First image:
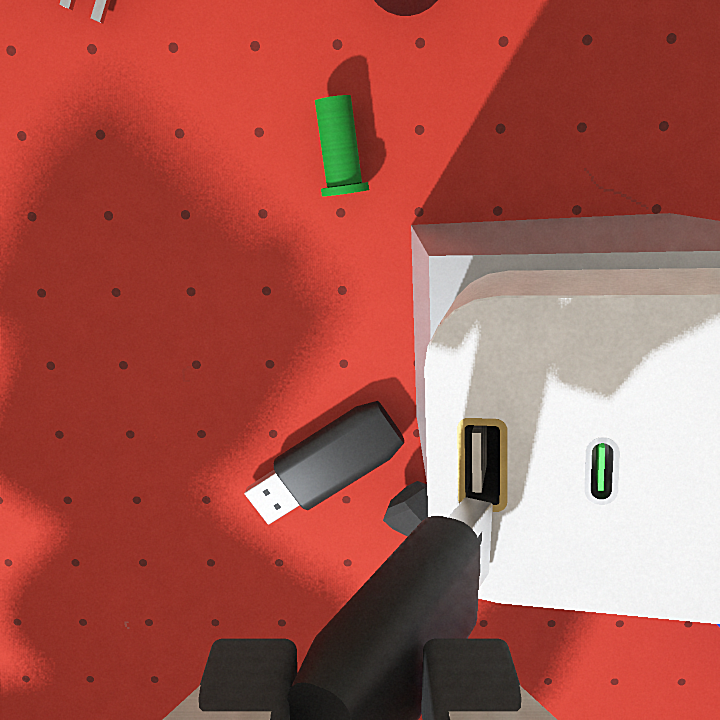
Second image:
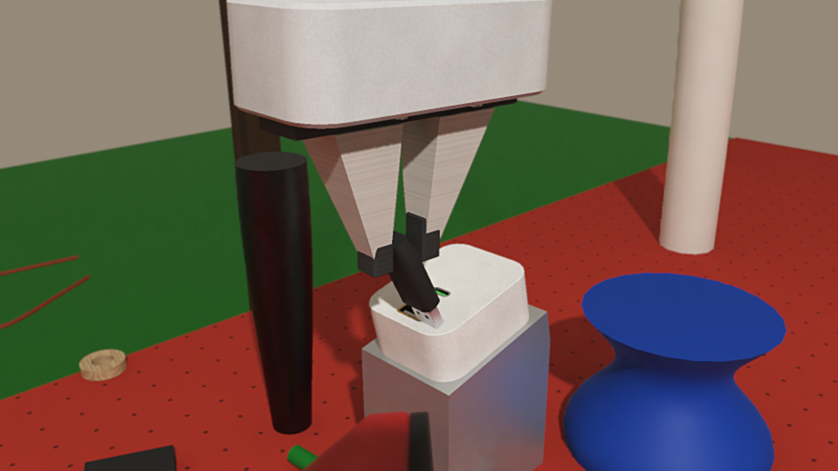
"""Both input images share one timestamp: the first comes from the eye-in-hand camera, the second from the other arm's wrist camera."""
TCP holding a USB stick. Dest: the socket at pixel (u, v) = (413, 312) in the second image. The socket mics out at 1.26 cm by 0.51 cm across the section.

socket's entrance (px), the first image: [482, 465]
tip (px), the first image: [477, 535]
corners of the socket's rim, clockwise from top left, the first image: [464, 424], [499, 426], [499, 505], [465, 503]
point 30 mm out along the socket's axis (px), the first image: [460, 571]
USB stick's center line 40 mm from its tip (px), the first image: [352, 702]
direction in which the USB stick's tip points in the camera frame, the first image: [0.47, -0.24, 0.85]
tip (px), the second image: [430, 320]
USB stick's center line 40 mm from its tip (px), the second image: [396, 250]
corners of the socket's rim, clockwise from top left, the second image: [398, 310], [407, 304], [428, 313], [419, 320]
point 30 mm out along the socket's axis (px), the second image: [400, 251]
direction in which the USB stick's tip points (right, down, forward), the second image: [0.33, 0.72, 0.61]
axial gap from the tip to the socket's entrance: 1 mm
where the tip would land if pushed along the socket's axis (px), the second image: [431, 321]
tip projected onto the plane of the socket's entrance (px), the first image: [477, 533]
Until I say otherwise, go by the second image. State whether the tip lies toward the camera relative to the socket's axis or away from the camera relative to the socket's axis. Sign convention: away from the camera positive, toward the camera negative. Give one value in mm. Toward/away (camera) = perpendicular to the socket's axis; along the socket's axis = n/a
-9
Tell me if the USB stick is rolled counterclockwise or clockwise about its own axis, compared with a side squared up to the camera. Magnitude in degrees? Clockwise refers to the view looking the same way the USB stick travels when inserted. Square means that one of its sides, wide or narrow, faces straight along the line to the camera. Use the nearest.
counterclockwise, 27°
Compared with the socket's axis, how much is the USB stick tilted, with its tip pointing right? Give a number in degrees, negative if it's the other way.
+11
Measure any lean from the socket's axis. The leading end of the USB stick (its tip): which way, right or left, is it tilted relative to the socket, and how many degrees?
Right, 11°
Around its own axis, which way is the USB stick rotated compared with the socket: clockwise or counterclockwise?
clockwise
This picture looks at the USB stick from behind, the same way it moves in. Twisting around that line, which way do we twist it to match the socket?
Counterclockwise.
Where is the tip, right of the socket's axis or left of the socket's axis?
right
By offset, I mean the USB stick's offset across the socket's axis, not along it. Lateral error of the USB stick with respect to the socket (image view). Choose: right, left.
Right
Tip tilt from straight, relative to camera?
8° away from the camera.
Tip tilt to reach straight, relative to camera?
8° toward the camera.
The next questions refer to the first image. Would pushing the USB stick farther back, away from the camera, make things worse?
Yes
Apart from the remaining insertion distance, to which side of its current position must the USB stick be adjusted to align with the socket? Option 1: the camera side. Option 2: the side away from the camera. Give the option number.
1
